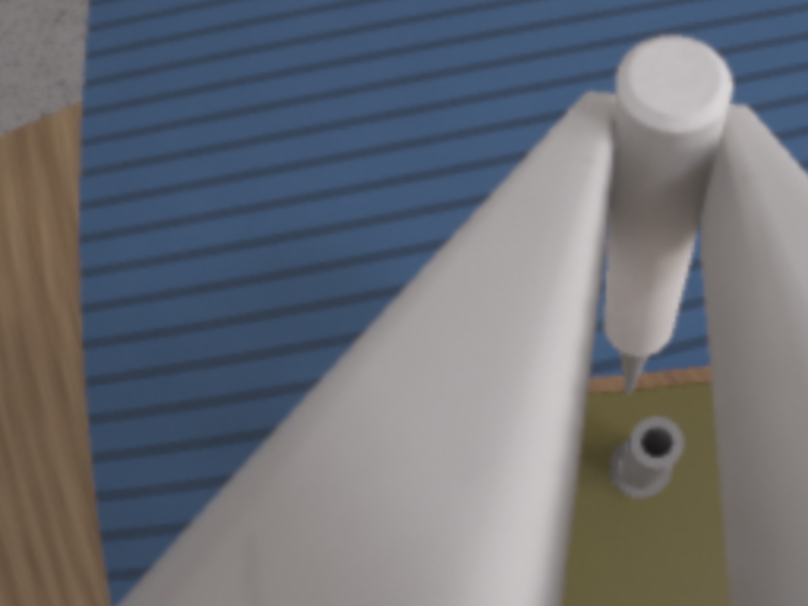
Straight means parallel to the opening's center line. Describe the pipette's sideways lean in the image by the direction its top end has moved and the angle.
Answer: Left, 2.0°
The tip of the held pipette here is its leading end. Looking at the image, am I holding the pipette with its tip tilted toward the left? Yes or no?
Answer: No
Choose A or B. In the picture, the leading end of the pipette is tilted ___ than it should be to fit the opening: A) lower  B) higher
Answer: A
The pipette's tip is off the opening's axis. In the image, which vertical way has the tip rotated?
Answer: Down
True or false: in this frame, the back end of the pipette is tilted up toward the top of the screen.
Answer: True
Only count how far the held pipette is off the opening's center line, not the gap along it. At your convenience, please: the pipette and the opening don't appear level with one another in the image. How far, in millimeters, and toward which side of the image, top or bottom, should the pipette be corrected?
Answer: Toward the bottom, 5.4 mm
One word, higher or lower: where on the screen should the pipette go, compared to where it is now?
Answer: lower
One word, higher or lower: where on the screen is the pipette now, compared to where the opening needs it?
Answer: higher
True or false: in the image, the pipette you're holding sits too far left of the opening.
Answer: True
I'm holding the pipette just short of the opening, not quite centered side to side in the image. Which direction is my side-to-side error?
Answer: Leftward.
